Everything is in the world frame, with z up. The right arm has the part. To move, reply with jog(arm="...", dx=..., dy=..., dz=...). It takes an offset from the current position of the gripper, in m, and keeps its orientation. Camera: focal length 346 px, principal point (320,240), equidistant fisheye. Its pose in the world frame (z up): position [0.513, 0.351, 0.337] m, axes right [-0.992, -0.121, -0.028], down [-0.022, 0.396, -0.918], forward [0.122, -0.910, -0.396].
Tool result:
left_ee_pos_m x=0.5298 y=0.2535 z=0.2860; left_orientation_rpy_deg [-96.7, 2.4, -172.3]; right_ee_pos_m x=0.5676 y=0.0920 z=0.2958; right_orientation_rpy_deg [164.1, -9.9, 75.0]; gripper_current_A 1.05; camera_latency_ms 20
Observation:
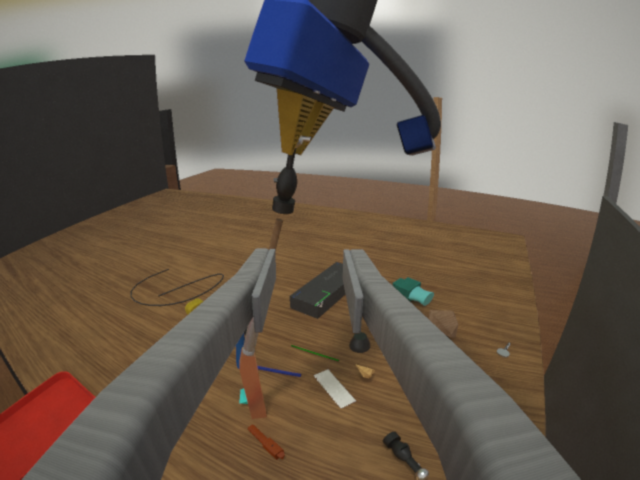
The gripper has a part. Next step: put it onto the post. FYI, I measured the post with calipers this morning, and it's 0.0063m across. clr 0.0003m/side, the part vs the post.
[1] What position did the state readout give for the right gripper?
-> x=0.5676 y=0.0920 z=0.2958
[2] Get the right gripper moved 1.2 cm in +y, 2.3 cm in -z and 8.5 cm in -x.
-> jog(arm="right", dx=-0.0850, dy=0.0120, dz=-0.0230)
